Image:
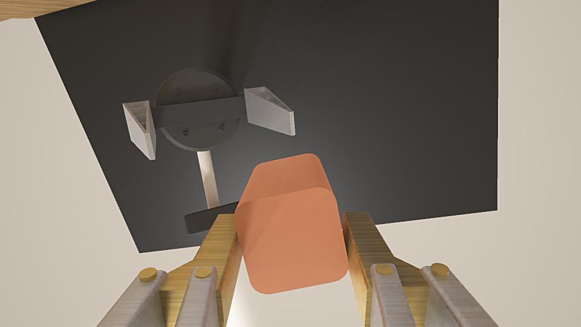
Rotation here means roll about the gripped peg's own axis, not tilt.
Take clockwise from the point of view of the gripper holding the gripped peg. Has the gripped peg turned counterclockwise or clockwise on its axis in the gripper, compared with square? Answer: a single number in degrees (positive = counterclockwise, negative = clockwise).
11
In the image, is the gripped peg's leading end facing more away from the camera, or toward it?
Away
